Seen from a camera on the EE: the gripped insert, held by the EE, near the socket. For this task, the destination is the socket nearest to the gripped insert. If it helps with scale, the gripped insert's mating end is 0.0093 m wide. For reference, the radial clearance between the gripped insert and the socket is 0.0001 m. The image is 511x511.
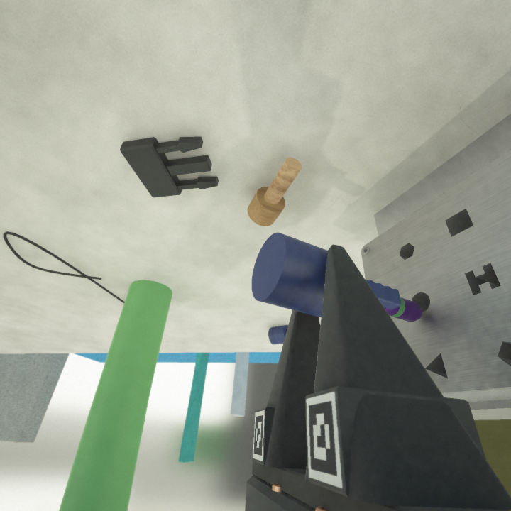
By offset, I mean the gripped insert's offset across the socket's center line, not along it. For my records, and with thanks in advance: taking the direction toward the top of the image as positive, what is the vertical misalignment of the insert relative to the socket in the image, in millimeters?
-5.4 mm
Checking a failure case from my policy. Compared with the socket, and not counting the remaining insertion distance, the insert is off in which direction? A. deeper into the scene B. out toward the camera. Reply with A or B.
B
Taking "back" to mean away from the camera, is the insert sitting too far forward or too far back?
too far forward
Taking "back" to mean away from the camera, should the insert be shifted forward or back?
back
